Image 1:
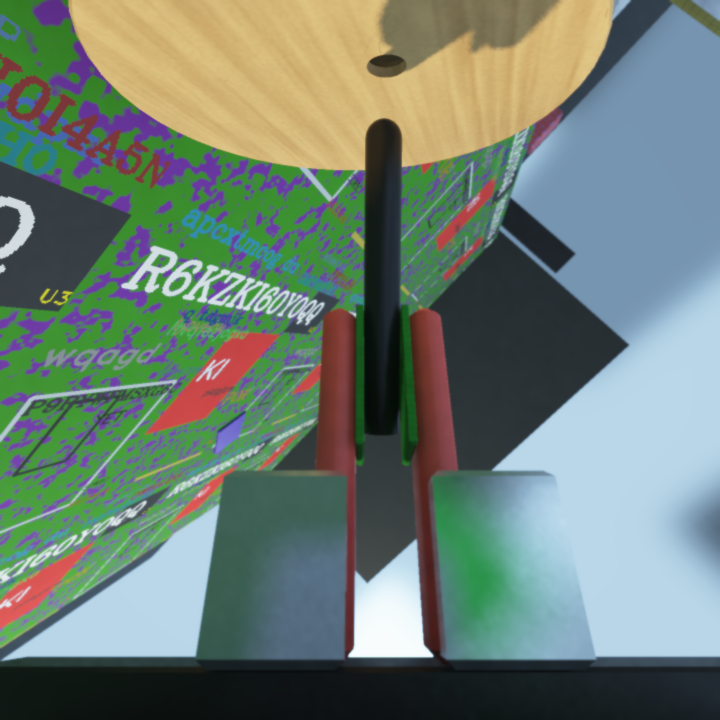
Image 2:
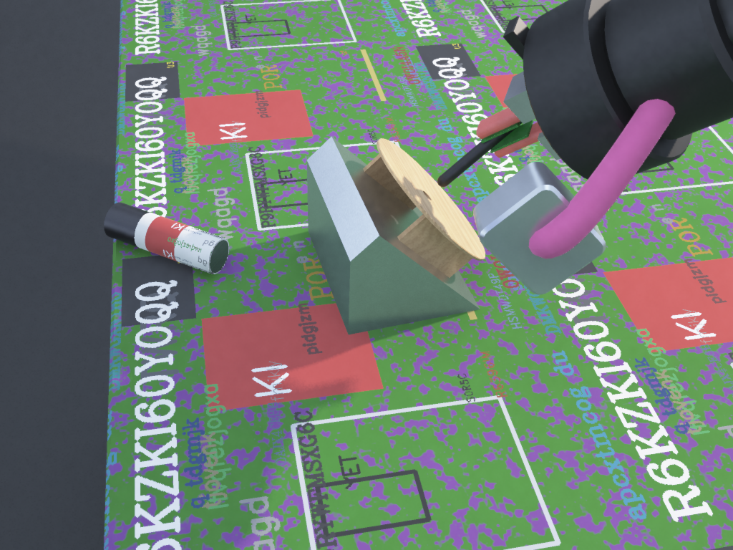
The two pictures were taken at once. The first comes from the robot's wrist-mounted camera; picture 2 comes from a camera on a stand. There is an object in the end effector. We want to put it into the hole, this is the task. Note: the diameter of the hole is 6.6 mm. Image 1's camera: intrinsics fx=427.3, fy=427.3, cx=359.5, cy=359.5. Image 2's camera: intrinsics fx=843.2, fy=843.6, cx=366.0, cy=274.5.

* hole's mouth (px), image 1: (386, 66)
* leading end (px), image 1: (383, 120)
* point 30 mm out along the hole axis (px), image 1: (385, 251)
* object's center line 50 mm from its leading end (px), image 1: (381, 412)
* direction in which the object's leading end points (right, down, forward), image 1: [0.01, -1.00, -0.05]
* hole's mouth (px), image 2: (427, 195)
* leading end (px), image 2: (438, 184)
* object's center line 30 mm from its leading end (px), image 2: (483, 147)
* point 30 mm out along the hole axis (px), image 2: (470, 157)
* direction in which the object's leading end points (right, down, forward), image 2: [-0.73, 0.60, 0.33]
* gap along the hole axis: 8.0 mm
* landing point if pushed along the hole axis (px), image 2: (427, 195)
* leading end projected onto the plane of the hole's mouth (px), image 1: (384, 70)
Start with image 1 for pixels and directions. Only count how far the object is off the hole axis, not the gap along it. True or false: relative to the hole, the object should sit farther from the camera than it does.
False
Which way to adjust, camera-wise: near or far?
Near.
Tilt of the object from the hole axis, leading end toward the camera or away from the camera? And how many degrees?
away, 3 degrees
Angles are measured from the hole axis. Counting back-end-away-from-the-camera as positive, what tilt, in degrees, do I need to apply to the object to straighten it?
3 degrees
